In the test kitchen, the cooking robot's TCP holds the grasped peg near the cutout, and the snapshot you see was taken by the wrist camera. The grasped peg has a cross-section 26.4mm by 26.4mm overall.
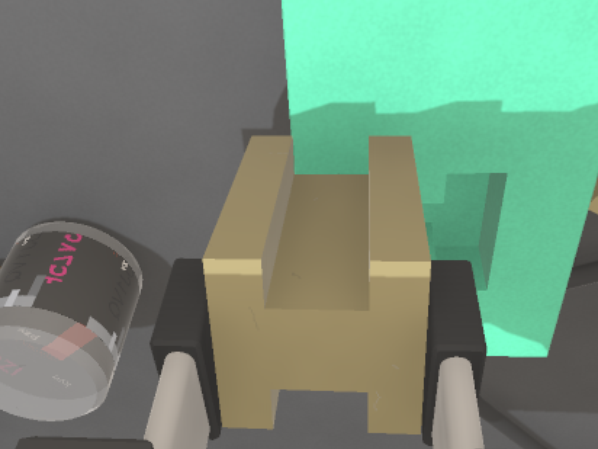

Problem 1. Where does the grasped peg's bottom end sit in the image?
(331, 207)
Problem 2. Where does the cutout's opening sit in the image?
(416, 236)
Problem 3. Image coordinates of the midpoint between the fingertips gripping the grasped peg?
(322, 309)
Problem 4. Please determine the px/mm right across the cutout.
5.3
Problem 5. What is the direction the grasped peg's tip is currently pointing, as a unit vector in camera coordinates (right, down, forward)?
[0.09, -0.46, 0.88]
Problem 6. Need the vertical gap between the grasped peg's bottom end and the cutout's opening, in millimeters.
7.4
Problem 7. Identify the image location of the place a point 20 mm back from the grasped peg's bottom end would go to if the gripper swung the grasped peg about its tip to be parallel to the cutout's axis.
(327, 291)
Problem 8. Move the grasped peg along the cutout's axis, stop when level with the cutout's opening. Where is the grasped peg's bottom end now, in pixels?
(332, 181)
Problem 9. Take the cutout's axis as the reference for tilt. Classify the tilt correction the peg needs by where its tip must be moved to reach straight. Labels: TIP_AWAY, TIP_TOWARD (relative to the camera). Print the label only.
TIP_TOWARD
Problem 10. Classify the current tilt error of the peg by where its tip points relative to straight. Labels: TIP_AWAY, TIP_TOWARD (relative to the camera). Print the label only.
TIP_AWAY
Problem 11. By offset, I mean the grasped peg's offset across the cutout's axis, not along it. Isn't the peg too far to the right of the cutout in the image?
No
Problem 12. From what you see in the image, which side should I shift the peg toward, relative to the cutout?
The right
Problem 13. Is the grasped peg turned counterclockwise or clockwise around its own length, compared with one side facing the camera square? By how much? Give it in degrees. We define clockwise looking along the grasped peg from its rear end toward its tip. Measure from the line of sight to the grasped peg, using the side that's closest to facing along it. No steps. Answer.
5.8° counterclockwise
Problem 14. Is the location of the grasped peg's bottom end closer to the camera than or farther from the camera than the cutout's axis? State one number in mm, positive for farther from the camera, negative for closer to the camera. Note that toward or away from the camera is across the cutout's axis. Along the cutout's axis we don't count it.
-14.0
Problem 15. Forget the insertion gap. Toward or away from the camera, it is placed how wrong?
Too much toward the camera
